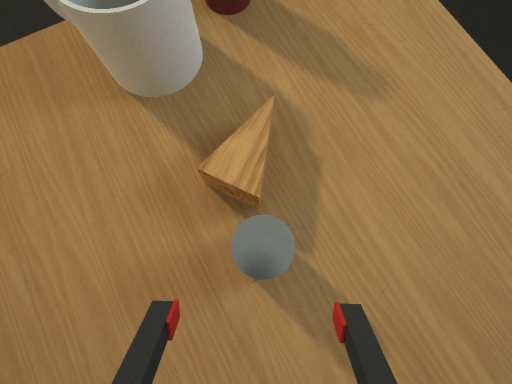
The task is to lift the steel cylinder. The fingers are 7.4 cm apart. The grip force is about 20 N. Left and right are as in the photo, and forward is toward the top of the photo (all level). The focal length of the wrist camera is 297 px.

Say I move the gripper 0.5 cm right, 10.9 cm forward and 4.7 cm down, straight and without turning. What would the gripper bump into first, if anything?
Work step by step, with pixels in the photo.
Path of the gripper's tip: [256, 309] to [263, 141]
Height above the table: 6.9 cm to 2.2 cm
After 8.6 cm, a finger hits the triangular block at [205, 172].
Answer: The triangular block

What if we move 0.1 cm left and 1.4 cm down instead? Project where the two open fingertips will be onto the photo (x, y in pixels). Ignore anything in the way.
[184, 304] and [324, 306]
